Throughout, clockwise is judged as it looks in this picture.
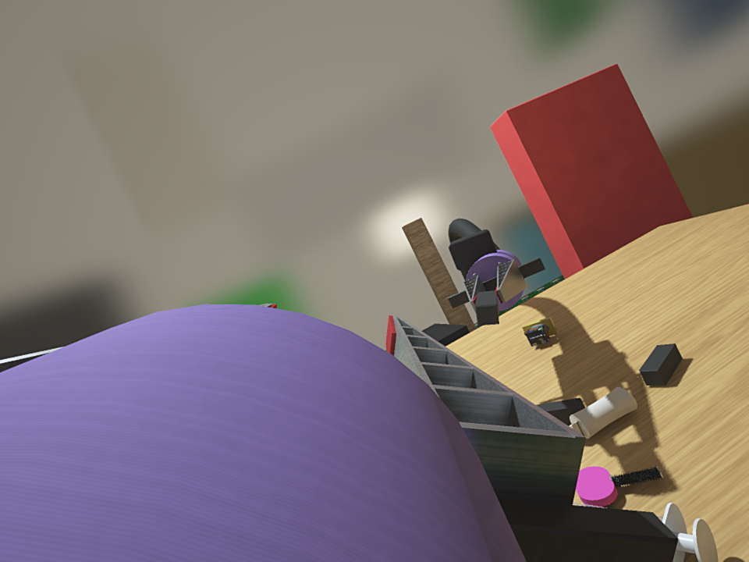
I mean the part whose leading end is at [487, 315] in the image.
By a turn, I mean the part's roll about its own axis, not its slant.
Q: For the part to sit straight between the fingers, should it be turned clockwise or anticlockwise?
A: Anticlockwise

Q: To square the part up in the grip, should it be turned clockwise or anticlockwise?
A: Anticlockwise
